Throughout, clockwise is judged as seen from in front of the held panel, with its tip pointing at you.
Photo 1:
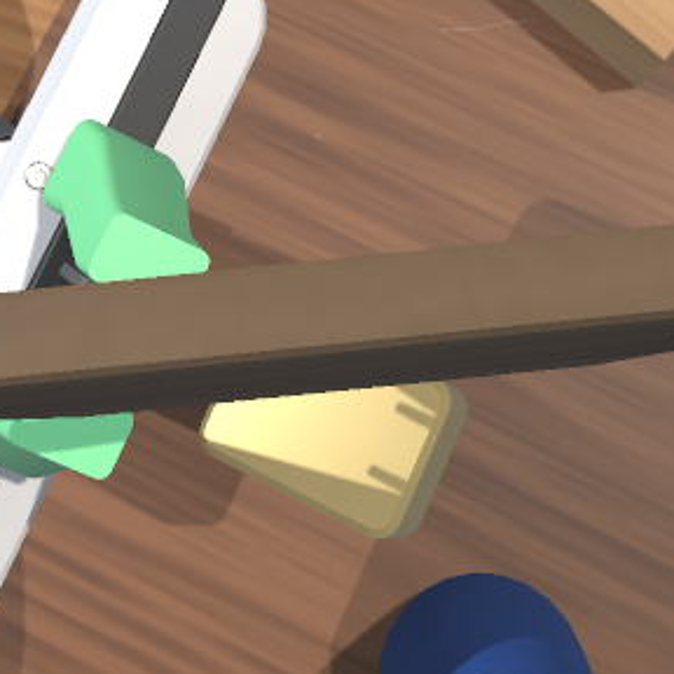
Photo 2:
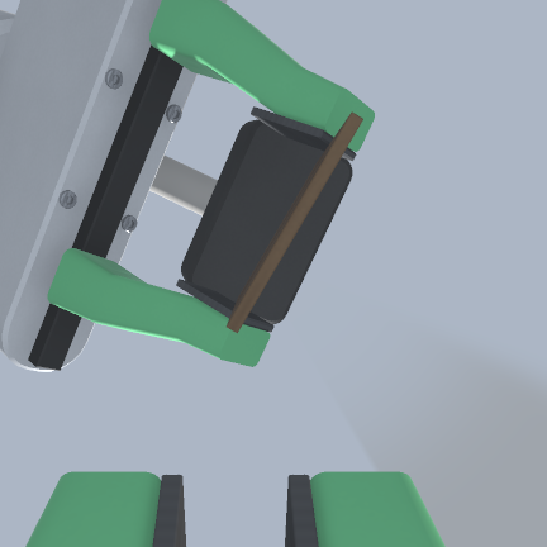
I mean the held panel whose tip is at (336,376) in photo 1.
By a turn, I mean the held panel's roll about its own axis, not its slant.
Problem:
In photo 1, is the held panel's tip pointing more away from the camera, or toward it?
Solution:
Away
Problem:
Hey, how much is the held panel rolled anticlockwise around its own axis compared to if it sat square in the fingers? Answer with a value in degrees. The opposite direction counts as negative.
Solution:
-6
